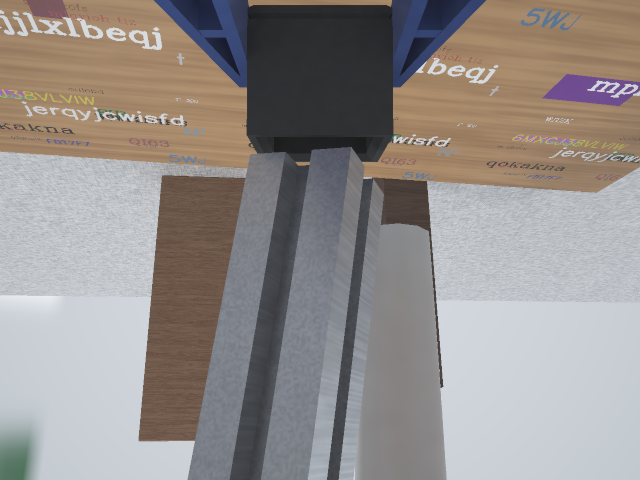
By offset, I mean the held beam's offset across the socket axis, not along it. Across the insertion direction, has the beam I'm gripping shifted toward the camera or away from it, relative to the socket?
It has shifted toward the camera.
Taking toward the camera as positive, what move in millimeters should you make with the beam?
-4 mm
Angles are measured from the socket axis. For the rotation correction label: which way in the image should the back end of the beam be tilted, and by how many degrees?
Right, 8°
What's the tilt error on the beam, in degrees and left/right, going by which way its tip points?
8° right
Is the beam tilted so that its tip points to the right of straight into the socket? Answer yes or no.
yes
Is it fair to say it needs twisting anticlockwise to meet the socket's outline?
No
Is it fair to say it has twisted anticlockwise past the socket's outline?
Yes
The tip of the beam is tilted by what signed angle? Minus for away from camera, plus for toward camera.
-15°
